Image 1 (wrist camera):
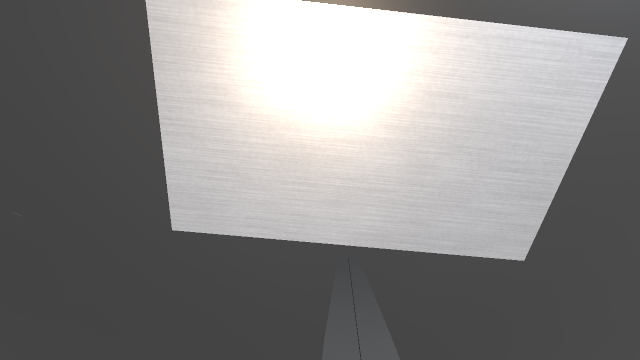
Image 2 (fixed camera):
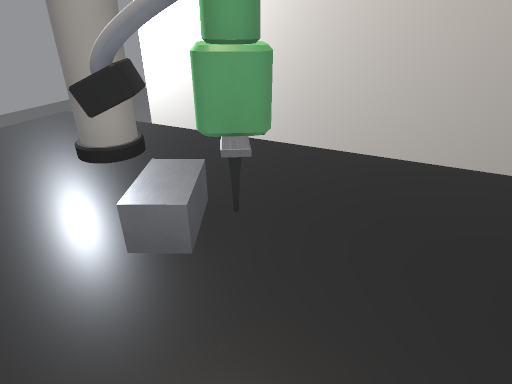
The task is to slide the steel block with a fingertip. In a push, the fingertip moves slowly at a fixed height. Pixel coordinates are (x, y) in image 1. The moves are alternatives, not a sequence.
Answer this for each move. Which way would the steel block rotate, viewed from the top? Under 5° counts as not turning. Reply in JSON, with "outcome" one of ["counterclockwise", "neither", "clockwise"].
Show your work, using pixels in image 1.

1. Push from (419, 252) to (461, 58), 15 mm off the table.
Center of mass: (358, 120)
Looking along the push, its line passes 28 mm right of the center of mass.
Pushing on the right turns it counterclockwise.
Answer: {"outcome": "counterclockwise"}

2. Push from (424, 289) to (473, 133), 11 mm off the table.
Center of mass: (358, 120)
Looking along the push, its line passes 40 mm right of the center of mass.
Pushing on the right turns it counterclockwise.
Answer: {"outcome": "counterclockwise"}
